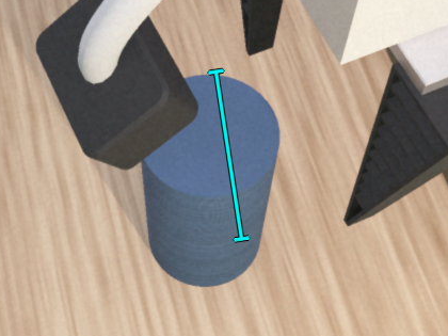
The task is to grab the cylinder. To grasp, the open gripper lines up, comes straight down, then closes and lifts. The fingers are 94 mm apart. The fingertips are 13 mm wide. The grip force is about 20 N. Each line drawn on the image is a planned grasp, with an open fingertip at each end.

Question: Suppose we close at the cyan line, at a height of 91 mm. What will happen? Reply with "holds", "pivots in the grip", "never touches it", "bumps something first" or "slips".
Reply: holds
